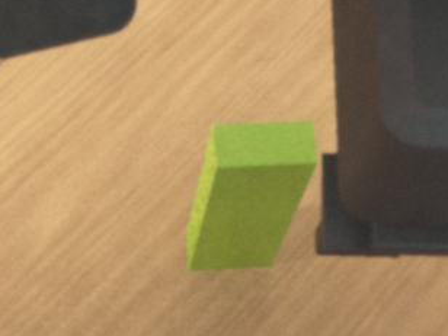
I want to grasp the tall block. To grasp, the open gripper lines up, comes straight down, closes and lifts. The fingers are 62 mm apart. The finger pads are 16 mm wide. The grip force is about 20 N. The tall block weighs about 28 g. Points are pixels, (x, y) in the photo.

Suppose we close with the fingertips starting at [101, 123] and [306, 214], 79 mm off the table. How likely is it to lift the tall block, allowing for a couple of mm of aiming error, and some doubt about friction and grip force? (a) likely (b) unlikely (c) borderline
c
